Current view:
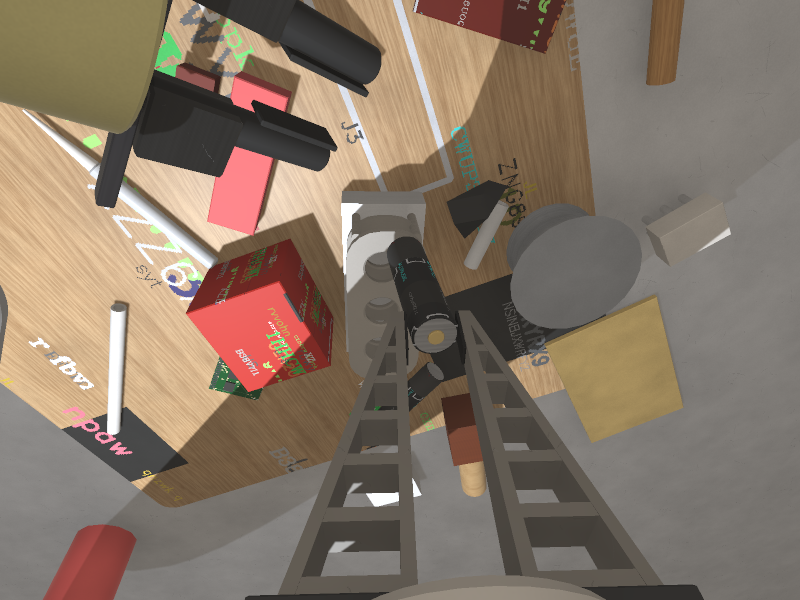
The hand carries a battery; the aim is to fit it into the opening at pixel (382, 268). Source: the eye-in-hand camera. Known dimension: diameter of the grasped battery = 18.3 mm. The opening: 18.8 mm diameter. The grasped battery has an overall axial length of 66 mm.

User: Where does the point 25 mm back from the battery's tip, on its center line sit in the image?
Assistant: [414, 279]
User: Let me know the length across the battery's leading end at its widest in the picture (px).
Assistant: 37
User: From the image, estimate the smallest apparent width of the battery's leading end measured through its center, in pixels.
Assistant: 32
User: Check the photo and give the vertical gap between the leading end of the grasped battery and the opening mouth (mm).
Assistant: 9.3
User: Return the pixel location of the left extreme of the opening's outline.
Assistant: [365, 271]
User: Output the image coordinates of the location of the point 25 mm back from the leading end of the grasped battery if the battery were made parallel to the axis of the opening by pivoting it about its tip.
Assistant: [410, 279]
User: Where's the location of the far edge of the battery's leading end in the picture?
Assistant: [406, 268]
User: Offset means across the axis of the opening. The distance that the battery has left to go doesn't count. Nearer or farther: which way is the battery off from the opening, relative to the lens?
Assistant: Nearer
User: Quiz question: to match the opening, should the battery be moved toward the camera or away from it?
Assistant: Away from it
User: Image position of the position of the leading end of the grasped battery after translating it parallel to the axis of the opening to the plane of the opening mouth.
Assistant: [403, 243]
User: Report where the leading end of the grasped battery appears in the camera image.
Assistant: [404, 252]
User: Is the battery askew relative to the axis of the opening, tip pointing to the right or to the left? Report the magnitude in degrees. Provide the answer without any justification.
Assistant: 5 deg left
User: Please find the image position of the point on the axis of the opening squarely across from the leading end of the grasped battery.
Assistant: [383, 277]
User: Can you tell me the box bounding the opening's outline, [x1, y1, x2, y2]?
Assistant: [365, 253, 400, 283]
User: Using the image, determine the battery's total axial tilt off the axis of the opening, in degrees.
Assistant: 5
